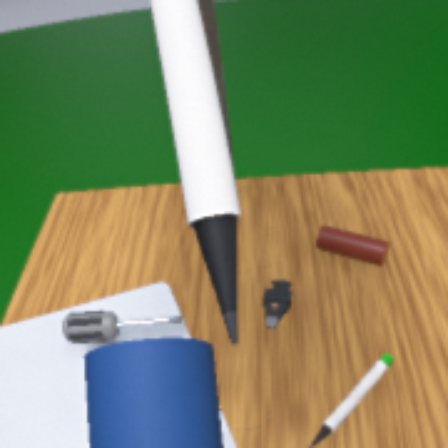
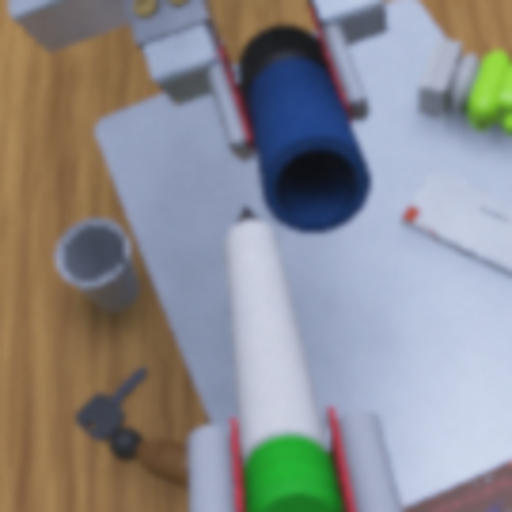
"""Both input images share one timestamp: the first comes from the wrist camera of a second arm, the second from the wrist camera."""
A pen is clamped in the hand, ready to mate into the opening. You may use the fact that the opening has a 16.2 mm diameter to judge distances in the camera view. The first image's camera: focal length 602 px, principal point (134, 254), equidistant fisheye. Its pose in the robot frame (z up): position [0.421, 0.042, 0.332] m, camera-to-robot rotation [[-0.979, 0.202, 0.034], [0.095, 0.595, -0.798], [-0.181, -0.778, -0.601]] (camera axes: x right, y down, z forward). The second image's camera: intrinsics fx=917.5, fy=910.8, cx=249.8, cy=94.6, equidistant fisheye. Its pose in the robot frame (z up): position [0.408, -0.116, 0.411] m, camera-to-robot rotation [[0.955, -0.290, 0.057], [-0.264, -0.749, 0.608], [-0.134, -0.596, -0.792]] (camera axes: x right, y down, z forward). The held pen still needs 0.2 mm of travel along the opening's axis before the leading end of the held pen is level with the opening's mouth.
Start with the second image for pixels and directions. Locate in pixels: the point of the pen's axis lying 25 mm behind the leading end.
(253, 253)

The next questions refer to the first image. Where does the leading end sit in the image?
(234, 344)

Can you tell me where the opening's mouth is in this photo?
(148, 353)

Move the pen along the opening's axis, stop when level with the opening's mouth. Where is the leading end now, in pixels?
(234, 345)

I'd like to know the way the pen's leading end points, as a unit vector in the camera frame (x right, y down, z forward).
[0.13, 0.97, -0.20]

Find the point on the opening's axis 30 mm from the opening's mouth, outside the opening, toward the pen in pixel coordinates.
(134, 191)

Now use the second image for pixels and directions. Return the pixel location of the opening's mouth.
(316, 186)

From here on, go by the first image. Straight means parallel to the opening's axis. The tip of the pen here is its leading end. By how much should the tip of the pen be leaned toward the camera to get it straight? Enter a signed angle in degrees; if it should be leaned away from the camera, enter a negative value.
10°

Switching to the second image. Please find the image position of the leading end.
(246, 208)

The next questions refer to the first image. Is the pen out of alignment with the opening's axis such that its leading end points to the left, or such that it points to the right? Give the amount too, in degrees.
Right, 2°

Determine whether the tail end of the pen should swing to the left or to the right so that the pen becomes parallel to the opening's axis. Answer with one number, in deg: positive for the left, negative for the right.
-2

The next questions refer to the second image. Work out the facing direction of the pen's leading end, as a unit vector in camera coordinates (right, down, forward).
[-0.05, -0.18, 0.98]

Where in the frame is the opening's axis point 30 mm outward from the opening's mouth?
(339, 268)

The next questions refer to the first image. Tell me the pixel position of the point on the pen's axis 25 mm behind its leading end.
(211, 199)

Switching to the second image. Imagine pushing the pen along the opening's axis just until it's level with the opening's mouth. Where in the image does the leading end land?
(246, 207)

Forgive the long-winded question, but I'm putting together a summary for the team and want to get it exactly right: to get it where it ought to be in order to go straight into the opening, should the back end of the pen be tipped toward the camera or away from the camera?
Away
